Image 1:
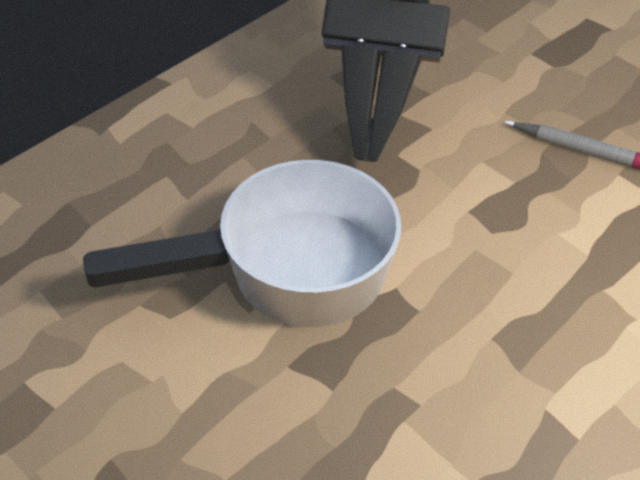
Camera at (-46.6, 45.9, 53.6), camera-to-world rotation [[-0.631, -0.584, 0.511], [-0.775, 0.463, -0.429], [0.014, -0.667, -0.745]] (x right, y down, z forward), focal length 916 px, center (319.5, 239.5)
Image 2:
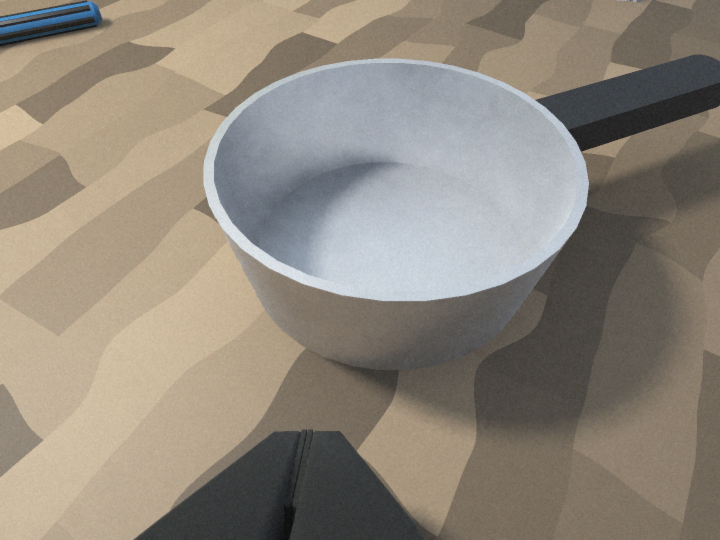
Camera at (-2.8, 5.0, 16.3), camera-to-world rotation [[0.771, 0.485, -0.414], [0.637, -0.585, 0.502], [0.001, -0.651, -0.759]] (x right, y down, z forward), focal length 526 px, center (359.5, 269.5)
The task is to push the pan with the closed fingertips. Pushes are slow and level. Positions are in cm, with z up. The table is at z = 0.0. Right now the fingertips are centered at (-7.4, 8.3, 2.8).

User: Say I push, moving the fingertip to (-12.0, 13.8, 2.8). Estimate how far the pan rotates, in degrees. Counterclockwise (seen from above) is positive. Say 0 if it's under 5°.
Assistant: -12

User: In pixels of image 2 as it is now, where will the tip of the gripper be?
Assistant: (318, 246)

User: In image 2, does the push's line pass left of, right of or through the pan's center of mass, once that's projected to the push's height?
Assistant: Left of it
